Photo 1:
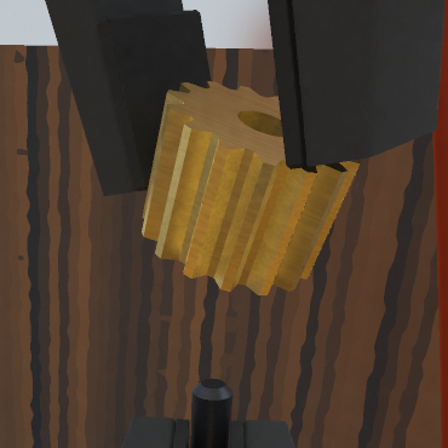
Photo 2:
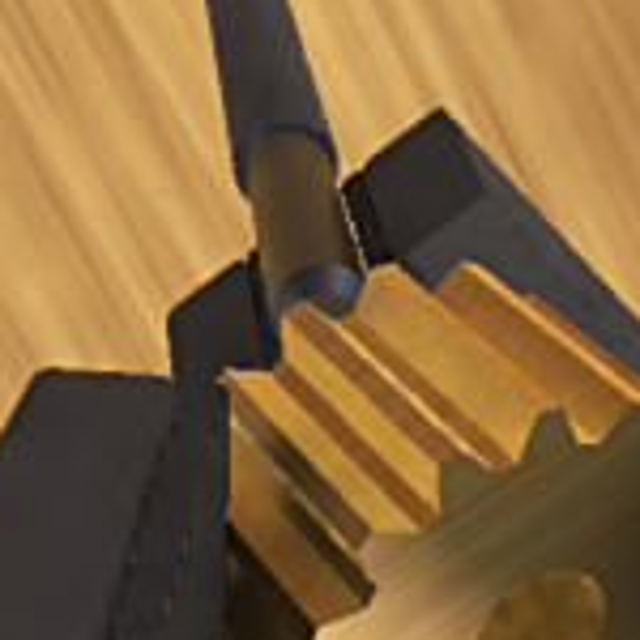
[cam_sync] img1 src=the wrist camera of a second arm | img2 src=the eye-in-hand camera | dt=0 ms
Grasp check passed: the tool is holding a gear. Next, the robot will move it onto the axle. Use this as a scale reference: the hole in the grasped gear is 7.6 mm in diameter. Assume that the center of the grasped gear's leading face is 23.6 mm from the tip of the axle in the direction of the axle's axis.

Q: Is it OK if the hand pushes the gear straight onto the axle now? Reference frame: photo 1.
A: No. Swing the gear's rear end 13 deg left and 17 deg away from the camera, pivoting on its leading end. Shift the gear 0.0009 m left and 0.0008 m away from the camera. Then slide it straight on.
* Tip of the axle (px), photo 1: (213, 383)
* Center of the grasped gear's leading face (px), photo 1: (227, 242)
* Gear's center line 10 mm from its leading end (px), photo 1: (248, 177)
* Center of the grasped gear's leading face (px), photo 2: (383, 474)
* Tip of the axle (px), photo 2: (324, 321)
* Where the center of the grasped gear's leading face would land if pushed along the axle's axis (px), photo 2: (342, 321)
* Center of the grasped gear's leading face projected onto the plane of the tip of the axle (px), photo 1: (218, 385)

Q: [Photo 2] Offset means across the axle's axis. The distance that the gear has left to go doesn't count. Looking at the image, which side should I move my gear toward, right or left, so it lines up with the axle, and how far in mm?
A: Left, 1.2 mm

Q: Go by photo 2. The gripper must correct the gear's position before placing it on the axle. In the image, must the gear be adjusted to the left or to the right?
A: To the left
